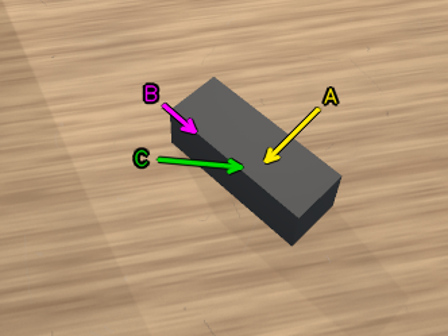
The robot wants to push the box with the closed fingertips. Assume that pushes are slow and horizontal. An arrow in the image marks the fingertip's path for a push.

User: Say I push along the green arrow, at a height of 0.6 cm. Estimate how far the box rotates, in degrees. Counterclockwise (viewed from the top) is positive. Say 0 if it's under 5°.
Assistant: -15
